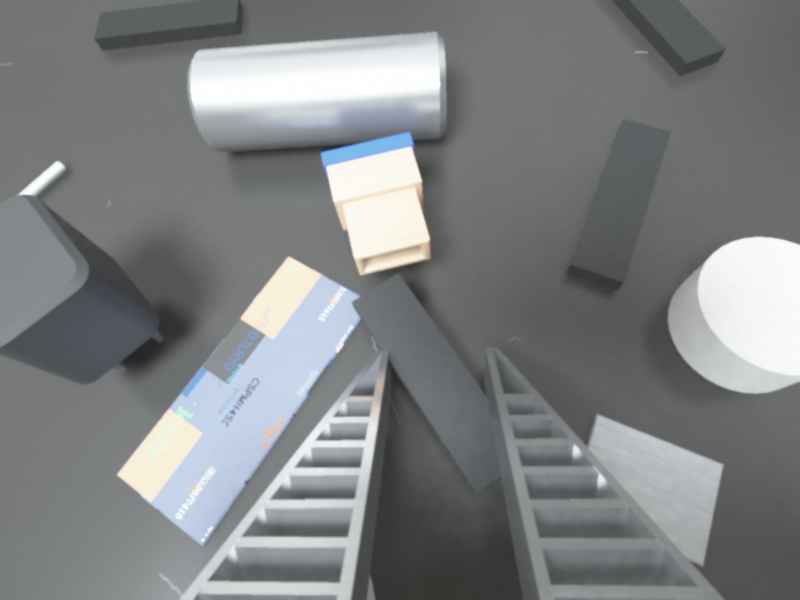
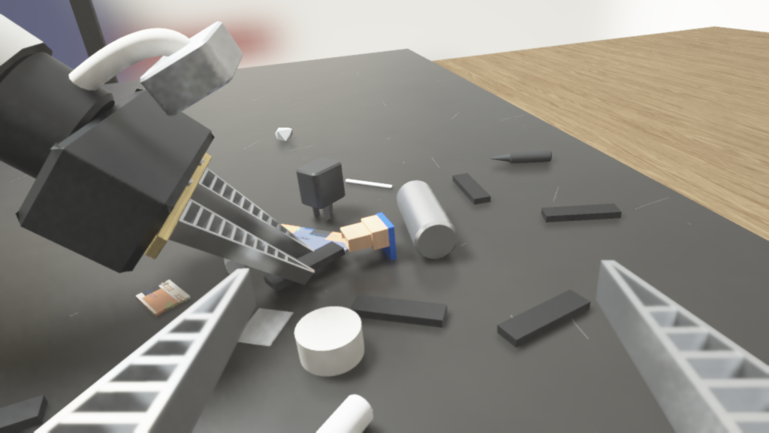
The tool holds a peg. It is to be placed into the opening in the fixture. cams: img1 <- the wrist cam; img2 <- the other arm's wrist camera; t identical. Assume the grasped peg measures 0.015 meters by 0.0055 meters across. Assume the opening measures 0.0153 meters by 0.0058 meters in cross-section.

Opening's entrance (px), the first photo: (393, 258)
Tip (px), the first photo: (376, 291)
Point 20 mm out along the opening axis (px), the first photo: (411, 327)
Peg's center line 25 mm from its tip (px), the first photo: (426, 365)
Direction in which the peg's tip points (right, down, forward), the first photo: [-0.54, -0.77, 0.34]
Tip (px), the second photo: (338, 247)
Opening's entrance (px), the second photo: (344, 239)
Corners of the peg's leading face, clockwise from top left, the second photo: (332, 241), (344, 247), (345, 254), (333, 247)
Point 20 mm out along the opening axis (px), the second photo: (317, 247)
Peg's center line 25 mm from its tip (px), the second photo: (309, 262)
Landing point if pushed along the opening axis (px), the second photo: (343, 246)
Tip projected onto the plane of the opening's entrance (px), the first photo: (373, 279)
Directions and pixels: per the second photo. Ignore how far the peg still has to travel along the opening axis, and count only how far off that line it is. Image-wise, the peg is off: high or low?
Low
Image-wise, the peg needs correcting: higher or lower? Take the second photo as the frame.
Higher
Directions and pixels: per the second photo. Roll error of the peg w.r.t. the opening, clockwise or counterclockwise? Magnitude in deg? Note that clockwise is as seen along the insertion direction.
0°
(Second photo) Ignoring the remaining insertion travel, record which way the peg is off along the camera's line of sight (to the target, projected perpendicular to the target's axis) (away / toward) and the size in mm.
Away, 10.2 mm
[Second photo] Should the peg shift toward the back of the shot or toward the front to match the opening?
Toward the front
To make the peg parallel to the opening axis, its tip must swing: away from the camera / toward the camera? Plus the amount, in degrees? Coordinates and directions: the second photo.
Toward, 16°
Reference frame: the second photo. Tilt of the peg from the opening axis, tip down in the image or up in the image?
Up
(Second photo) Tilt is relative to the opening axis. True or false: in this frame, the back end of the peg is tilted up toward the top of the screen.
False
